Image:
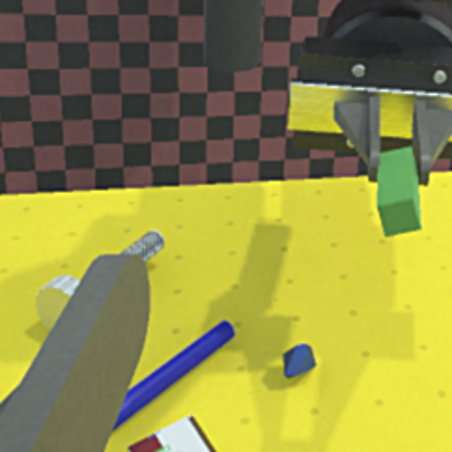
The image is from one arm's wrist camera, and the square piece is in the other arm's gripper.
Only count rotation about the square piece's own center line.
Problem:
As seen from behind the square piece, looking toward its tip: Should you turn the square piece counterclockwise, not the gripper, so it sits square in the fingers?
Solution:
Yes

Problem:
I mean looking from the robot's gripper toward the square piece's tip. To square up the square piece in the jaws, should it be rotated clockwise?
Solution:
No
